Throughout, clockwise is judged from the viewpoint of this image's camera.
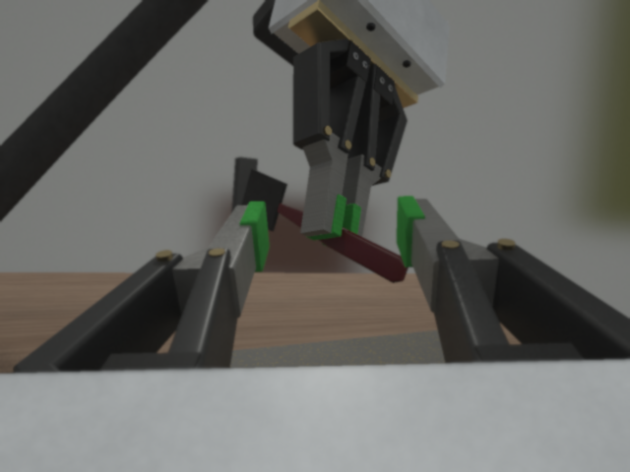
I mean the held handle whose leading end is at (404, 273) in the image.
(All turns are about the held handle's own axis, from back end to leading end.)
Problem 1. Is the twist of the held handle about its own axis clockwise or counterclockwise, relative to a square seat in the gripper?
Counterclockwise
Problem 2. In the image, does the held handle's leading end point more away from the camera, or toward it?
Toward
